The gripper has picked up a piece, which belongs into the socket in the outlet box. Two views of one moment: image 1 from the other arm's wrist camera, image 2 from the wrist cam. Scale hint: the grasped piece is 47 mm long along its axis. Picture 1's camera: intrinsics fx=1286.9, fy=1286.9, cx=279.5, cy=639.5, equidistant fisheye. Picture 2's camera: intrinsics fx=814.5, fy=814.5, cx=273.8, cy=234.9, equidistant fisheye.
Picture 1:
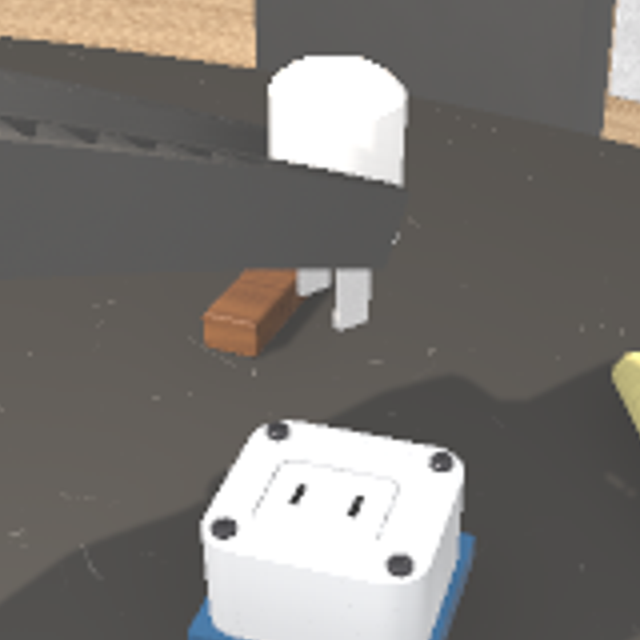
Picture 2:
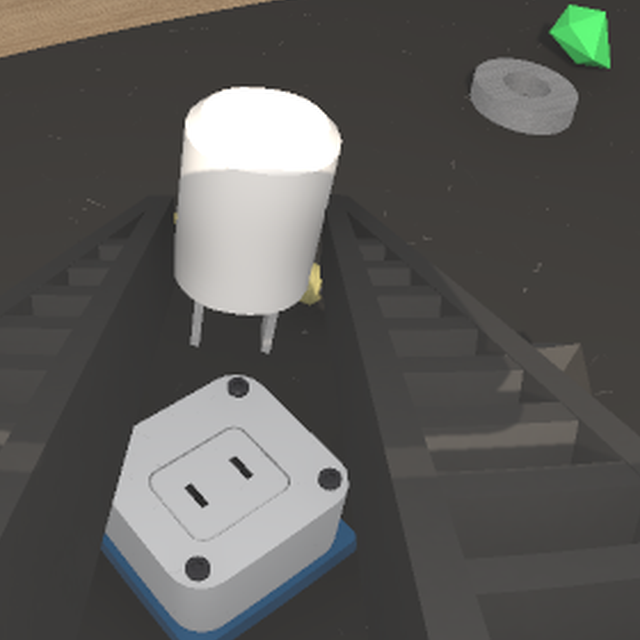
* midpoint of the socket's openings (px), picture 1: (326, 500)
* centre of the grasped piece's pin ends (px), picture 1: (332, 307)
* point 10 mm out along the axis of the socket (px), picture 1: (326, 463)
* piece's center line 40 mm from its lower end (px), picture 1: (337, 116)
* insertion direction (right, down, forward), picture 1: [0.04, 0.68, 0.73]
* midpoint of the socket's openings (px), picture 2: (219, 481)
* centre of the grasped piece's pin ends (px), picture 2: (230, 337)
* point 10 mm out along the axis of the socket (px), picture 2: (219, 457)
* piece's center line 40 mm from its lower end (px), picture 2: (259, 159)
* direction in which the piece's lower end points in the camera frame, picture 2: [-0.14, 0.75, 0.65]
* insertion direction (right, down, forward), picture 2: [-0.07, 0.76, 0.65]
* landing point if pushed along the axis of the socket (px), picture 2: (225, 477)
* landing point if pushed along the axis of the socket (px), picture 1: (334, 502)

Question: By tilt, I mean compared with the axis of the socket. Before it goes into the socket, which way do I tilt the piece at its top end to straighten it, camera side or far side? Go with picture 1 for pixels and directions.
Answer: Far side

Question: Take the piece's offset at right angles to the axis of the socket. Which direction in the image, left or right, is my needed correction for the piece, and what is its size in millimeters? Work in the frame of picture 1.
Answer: Left, 1.6 mm

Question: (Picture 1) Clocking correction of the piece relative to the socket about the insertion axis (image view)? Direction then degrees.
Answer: CCW 40 deg

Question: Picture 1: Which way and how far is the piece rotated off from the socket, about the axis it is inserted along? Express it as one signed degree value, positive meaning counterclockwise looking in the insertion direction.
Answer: -40°

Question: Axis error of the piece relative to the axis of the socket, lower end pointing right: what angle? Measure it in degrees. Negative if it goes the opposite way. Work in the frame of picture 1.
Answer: -2

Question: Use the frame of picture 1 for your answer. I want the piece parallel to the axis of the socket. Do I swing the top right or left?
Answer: left

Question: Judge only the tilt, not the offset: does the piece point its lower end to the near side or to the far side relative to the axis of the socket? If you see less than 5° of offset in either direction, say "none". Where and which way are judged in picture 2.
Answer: none
